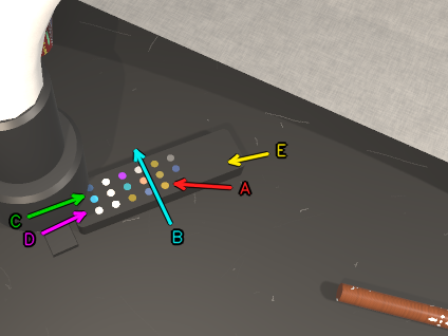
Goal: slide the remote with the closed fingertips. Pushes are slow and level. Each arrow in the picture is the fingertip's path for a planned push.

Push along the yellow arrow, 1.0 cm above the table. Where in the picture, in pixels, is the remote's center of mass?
(155, 180)

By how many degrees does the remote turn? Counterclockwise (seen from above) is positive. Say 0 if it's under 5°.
0
